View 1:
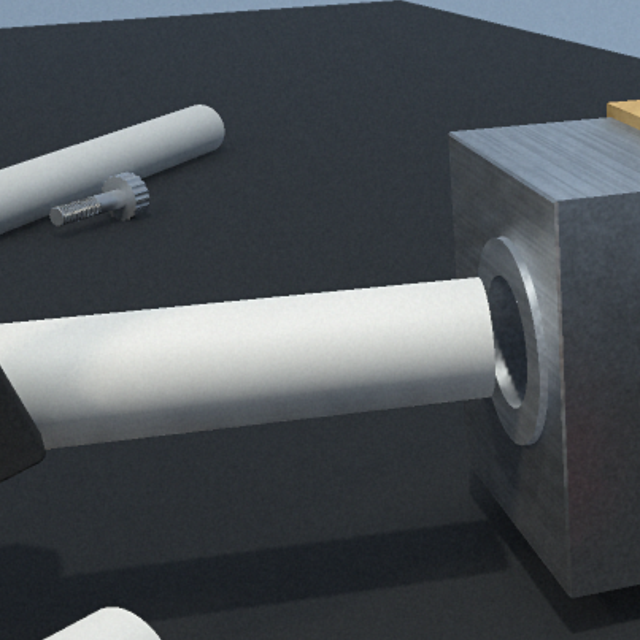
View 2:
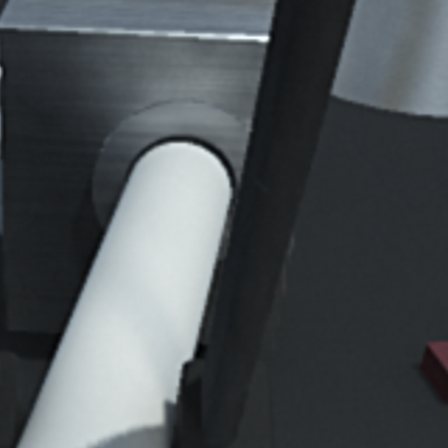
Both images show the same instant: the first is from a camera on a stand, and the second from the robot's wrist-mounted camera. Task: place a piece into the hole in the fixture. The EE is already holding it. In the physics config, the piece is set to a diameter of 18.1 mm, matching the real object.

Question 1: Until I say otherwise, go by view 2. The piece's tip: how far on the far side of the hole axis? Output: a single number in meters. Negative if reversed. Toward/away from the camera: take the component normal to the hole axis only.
-0.0012
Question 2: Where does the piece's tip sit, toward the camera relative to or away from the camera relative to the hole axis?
toward
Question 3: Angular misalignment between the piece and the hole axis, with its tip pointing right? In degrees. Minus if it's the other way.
+6.4
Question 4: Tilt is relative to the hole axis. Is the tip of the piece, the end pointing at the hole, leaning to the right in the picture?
Yes
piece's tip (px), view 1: [483, 337]
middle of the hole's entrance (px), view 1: [506, 341]
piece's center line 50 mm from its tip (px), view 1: [135, 374]
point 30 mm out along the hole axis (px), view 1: [306, 370]
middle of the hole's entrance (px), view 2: [179, 190]
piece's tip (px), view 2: [178, 192]
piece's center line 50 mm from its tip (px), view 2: [128, 346]
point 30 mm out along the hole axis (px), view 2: [174, 273]
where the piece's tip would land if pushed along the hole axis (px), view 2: [179, 184]
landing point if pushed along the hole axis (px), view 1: [505, 334]
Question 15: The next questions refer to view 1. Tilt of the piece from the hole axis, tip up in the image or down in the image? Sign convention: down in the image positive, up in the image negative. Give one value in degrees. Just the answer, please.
+1.9
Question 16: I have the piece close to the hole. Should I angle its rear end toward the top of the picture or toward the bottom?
Bottom
